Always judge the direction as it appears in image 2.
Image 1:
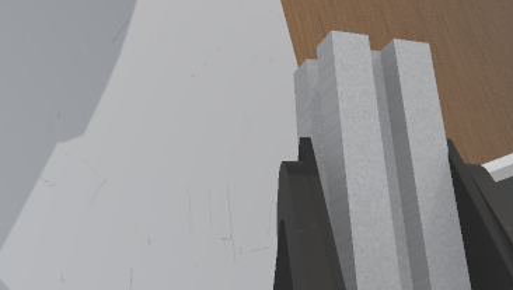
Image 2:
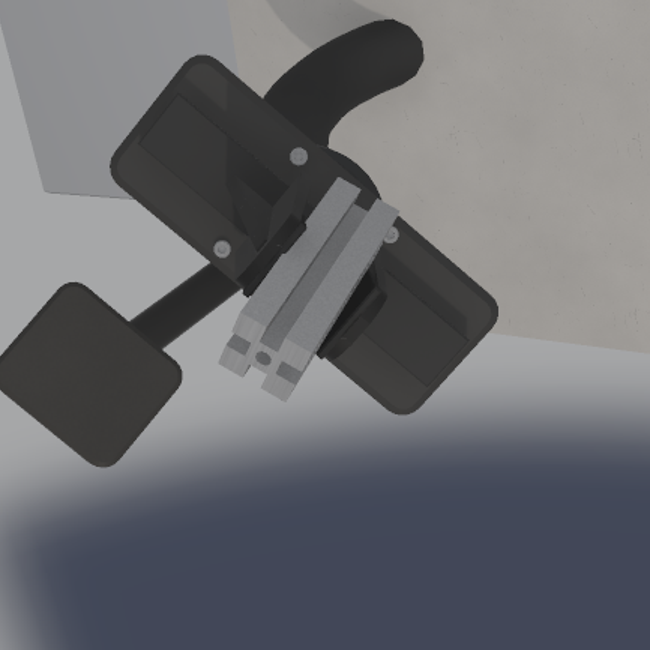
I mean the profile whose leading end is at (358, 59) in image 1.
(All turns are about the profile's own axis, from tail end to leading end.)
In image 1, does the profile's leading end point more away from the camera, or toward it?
Away
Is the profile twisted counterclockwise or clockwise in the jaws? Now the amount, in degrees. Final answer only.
14° counterclockwise
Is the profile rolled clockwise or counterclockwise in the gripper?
Counterclockwise
